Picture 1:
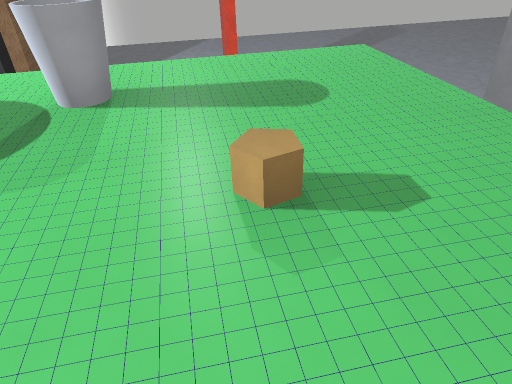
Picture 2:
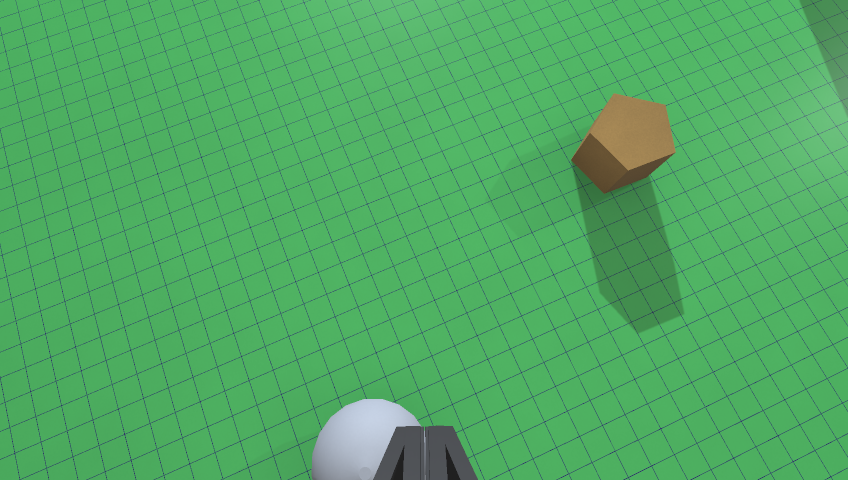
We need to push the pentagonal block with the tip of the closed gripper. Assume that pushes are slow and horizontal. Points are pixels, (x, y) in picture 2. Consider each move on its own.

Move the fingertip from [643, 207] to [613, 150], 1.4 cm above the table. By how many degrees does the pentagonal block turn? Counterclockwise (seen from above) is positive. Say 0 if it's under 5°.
-25

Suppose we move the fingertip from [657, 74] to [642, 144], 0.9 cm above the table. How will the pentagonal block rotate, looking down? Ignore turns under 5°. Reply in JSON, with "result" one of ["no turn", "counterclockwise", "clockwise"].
{"result": "clockwise"}

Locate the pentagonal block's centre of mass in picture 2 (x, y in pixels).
[621, 144]

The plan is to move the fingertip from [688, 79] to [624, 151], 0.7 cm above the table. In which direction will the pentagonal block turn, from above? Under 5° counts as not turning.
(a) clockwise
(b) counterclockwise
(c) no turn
a

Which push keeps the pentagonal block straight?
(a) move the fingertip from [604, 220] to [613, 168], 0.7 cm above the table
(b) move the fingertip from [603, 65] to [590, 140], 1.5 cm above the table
(a)

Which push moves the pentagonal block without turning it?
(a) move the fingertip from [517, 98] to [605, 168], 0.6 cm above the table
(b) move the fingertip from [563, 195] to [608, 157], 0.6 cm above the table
(b)
